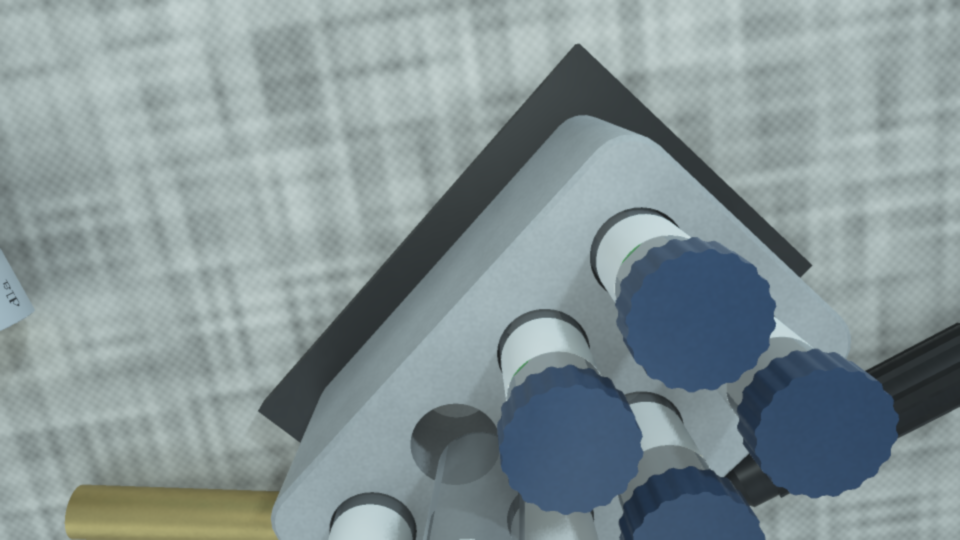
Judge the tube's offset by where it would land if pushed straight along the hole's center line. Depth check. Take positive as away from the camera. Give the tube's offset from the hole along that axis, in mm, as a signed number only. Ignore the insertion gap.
+1.9
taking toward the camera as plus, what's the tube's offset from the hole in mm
-1.9 mm
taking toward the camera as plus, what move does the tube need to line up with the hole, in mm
+1.9 mm
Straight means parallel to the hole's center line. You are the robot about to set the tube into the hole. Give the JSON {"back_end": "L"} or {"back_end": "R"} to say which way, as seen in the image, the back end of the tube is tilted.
{"back_end": "L"}
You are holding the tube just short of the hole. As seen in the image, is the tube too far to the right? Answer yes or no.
Yes
